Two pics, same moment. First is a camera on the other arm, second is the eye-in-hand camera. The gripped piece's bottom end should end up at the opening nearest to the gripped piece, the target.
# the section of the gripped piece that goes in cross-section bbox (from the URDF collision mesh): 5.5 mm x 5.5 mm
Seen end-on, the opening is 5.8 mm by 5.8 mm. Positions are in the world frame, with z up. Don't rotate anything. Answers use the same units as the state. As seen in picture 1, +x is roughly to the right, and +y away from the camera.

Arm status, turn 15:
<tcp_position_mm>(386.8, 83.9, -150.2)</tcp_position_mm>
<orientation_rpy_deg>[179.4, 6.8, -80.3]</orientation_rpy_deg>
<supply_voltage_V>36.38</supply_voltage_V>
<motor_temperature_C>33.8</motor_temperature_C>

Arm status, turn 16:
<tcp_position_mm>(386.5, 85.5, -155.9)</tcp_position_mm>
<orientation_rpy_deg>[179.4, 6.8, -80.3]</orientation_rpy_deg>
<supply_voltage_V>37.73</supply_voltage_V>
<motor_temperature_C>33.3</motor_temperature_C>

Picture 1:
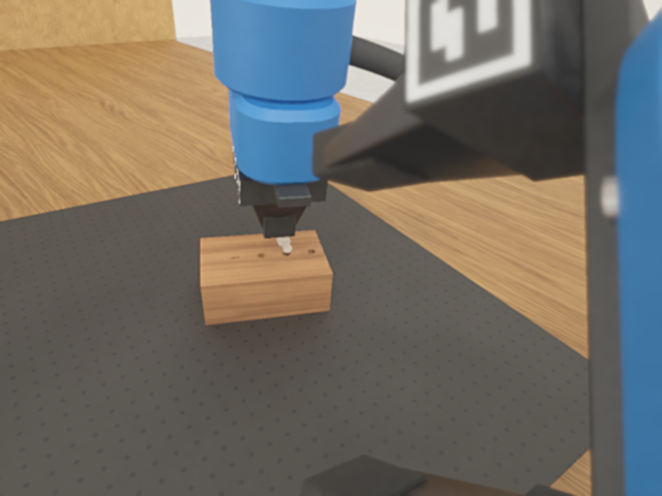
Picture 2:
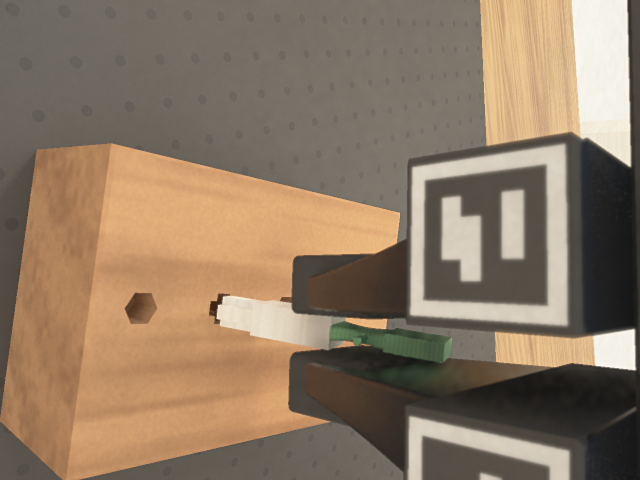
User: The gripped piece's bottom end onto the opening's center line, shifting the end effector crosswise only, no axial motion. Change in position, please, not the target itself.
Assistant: (-1.1, -0.1, 0.0)

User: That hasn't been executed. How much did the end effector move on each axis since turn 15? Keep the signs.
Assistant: (-0.3, 1.6, -5.7)

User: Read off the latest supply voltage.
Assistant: 37.73 V
